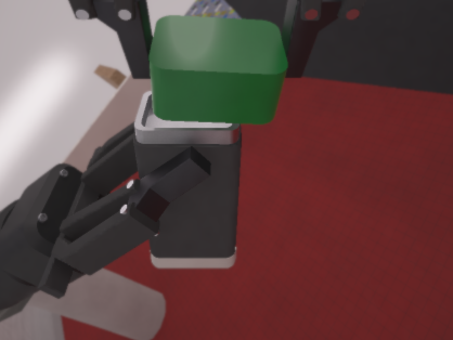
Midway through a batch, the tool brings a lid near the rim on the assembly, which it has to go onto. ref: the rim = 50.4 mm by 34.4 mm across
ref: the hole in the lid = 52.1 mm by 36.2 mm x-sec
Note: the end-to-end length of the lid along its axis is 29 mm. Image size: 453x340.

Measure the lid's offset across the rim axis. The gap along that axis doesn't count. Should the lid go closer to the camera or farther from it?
Farther
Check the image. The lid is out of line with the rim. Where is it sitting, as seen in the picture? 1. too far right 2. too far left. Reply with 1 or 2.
1
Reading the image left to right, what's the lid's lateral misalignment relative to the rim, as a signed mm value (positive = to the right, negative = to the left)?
+12.8 mm
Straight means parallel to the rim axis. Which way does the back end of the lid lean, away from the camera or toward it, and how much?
Toward the camera, 9.7 degrees.
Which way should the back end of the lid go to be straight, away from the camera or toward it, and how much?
Away from the camera, 9.7 degrees.
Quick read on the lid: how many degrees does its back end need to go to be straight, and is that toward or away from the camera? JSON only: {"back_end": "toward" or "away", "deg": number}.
{"back_end": "away", "deg": 9.7}
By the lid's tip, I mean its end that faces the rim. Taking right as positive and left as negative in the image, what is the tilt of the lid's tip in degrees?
-3.3°
